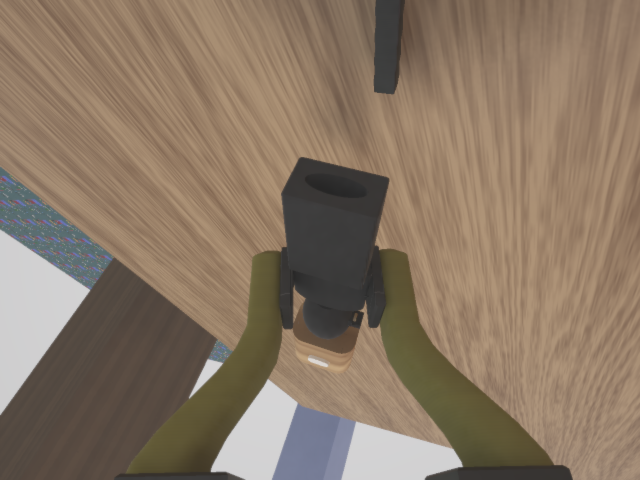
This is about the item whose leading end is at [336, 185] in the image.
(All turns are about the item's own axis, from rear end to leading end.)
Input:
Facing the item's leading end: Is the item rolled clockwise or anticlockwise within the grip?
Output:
clockwise
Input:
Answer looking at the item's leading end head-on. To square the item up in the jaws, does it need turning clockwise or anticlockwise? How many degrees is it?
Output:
anticlockwise, 19.7°
